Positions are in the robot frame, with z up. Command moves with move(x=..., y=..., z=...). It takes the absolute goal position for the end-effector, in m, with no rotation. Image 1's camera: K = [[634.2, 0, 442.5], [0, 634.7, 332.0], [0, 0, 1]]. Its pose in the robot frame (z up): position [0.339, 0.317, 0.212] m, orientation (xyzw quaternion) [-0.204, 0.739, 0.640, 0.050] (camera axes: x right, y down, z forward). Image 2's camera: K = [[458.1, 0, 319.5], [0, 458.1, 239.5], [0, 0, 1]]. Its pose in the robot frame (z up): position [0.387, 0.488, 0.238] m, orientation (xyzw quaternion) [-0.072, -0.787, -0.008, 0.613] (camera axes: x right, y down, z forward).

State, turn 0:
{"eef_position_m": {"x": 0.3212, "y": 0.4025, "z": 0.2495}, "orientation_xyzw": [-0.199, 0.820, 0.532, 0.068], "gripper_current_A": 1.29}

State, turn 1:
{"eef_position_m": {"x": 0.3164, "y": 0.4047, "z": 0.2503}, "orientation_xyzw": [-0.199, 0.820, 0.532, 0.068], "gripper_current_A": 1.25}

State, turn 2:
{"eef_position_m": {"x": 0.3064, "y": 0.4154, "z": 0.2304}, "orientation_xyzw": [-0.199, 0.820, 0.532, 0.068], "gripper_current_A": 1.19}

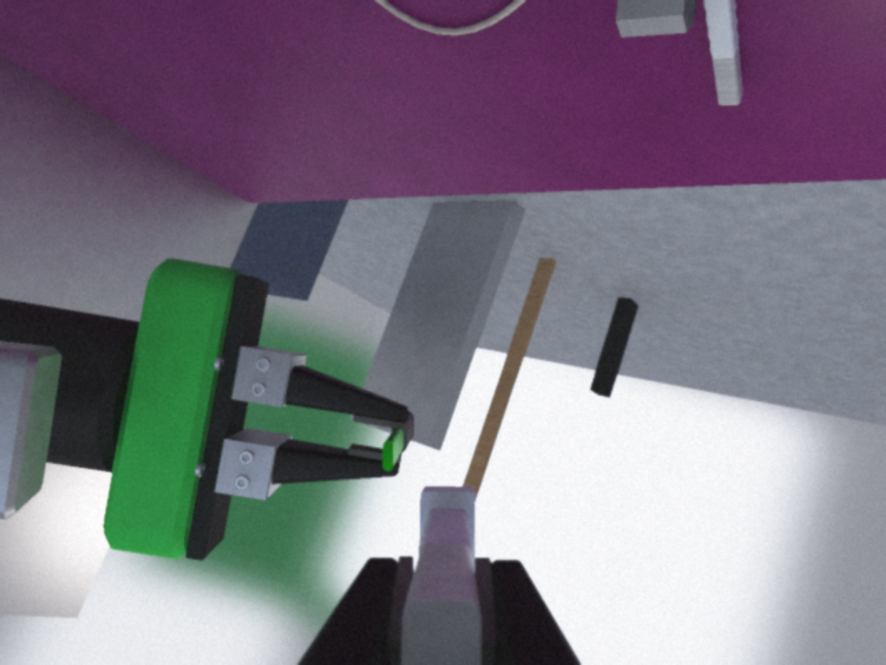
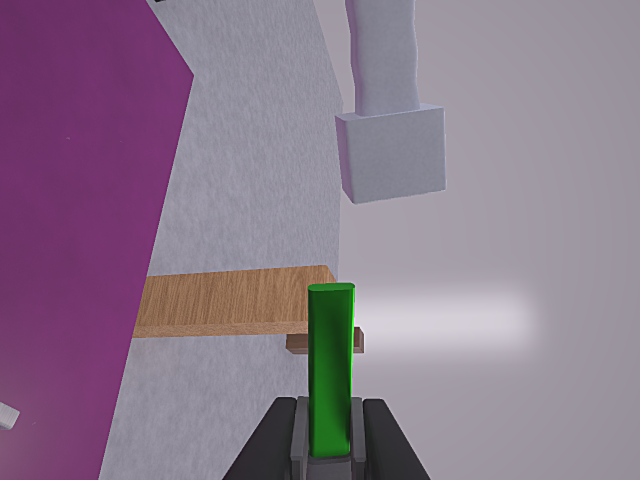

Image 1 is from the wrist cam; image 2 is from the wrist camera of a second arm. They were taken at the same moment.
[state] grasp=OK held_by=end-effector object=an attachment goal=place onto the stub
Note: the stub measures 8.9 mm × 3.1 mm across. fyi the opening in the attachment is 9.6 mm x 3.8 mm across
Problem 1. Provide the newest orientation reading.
[-0.199, 0.820, 0.532, 0.068]

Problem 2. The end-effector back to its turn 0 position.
move(x=0.3212, y=0.4025, z=0.2495)

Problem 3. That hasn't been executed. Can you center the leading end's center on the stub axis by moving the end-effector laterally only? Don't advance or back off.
move(x=0.3282, y=0.4187, z=0.2216)
